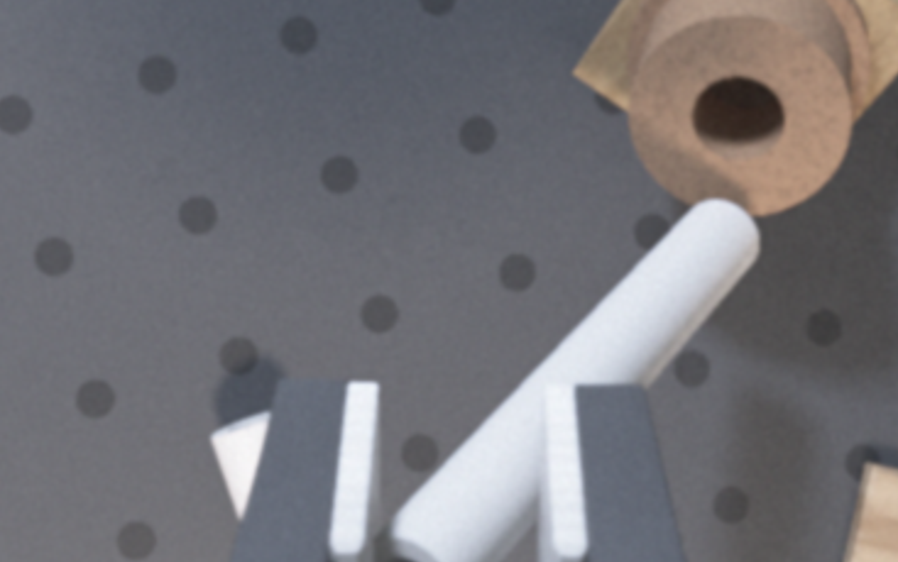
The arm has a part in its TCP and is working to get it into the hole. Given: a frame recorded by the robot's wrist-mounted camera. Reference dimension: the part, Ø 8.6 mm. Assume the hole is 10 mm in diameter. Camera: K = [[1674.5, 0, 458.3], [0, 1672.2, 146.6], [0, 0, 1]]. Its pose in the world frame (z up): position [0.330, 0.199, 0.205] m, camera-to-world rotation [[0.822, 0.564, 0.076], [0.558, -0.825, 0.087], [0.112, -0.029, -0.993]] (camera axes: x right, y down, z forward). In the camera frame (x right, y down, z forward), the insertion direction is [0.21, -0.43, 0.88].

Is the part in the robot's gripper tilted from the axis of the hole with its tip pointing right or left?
right
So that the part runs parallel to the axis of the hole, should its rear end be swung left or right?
right
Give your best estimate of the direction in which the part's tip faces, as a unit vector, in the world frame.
[0.26, 0.63, -0.73]
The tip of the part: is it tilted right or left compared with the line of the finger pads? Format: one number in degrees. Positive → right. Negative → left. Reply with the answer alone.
28
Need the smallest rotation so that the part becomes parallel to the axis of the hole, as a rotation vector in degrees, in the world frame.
[-8, 13, 8]
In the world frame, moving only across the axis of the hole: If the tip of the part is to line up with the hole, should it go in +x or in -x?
-x
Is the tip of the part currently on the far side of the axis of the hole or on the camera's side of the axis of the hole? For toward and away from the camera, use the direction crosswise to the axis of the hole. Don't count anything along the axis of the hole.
far side
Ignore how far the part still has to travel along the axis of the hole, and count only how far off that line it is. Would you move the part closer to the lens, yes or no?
Yes
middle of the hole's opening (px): (738, 118)
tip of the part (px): (721, 237)
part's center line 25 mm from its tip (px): (628, 339)
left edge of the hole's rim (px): (692, 111)
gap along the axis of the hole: 4.0 mm
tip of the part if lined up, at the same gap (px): (735, 133)
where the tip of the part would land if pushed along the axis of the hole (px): (723, 220)
